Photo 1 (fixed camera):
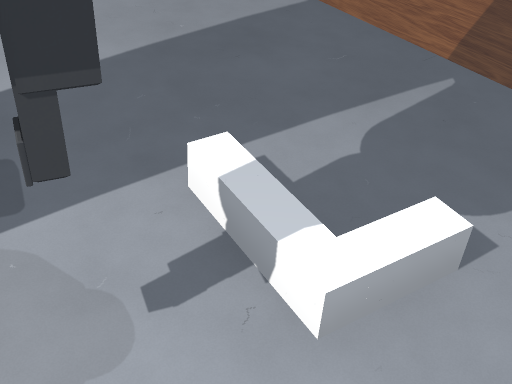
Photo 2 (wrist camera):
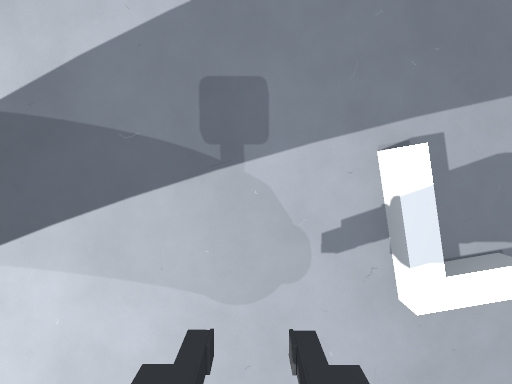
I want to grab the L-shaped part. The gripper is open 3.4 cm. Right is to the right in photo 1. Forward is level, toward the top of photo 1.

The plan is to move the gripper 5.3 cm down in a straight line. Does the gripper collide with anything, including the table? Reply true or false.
false
